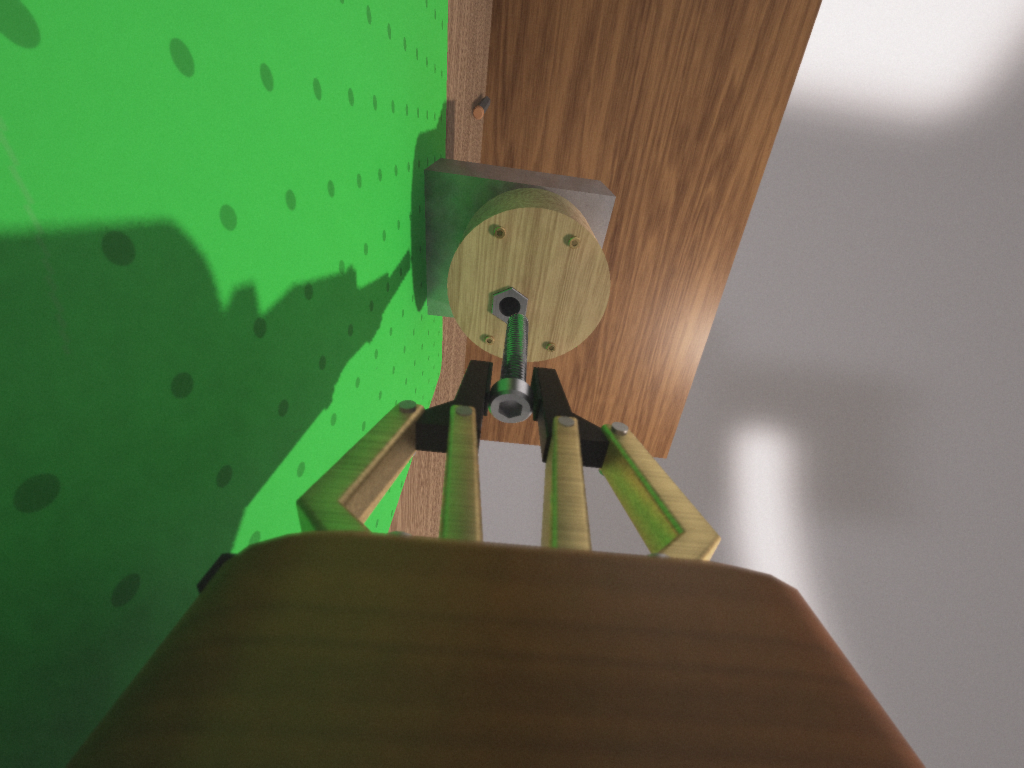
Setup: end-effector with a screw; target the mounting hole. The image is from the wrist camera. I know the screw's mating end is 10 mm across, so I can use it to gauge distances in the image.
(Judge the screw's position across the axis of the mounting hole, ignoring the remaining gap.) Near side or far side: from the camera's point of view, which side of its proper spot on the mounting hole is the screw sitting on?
Near side
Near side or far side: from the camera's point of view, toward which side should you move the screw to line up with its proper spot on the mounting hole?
Far side
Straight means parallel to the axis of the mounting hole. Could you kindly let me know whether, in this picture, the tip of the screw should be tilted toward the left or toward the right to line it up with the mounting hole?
The tip should be tilted toward the left.
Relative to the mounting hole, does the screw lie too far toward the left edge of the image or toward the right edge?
It lies too far toward the right edge.
